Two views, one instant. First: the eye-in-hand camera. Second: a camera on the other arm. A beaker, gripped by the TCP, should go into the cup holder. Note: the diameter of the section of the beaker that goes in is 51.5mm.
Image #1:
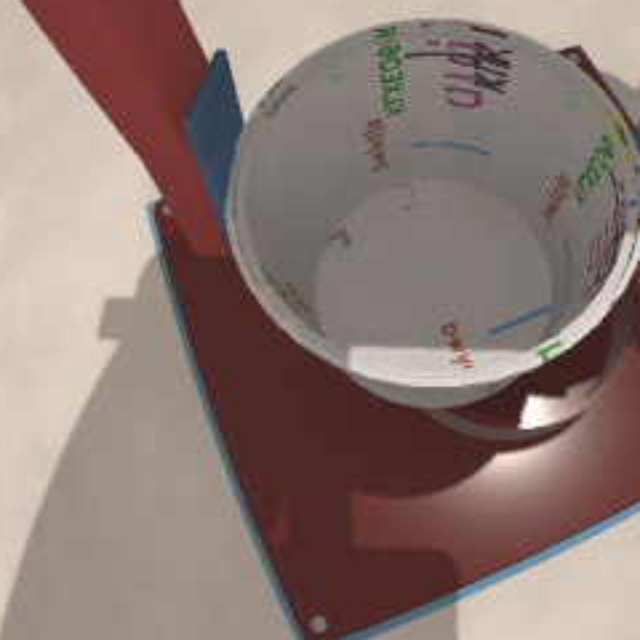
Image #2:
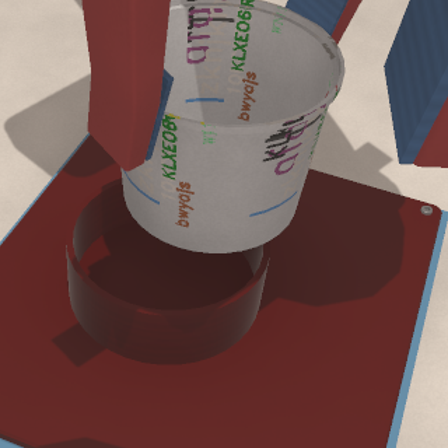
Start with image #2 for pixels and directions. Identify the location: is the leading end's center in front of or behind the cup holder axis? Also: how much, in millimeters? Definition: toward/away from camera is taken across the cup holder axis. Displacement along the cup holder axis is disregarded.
behind, 13.6 mm
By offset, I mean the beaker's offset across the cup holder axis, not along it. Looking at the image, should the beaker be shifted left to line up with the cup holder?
Yes
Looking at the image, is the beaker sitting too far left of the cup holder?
No
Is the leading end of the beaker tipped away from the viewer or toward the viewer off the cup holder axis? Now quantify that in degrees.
away, 0.5°
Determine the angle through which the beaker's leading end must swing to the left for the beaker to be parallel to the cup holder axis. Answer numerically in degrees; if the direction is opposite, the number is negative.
0.8
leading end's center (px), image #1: (433, 285)
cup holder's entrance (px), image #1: (512, 294)
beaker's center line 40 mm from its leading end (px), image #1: (437, 193)
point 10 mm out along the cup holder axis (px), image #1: (518, 278)
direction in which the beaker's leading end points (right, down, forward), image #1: [-0.04, 0.25, 0.97]
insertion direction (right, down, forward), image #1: [-0.03, 0.26, 0.97]
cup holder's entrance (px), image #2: (168, 237)
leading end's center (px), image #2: (210, 190)
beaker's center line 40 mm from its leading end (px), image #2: (222, 74)
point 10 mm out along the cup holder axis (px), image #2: (170, 212)
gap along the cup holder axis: 7.6 mm
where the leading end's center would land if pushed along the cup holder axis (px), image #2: (208, 209)
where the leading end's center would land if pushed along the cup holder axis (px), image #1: (433, 297)
